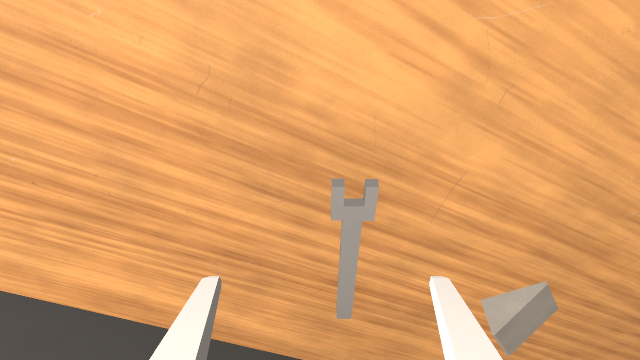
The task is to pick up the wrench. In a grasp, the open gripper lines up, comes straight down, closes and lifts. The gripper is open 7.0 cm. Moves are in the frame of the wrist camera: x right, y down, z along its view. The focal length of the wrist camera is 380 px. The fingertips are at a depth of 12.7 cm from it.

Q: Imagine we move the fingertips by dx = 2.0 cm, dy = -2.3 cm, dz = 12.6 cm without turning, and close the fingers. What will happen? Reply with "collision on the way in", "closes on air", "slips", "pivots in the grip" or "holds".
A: holds

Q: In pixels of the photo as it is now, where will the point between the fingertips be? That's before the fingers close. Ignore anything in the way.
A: (353, 195)

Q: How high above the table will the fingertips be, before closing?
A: 0.3 cm
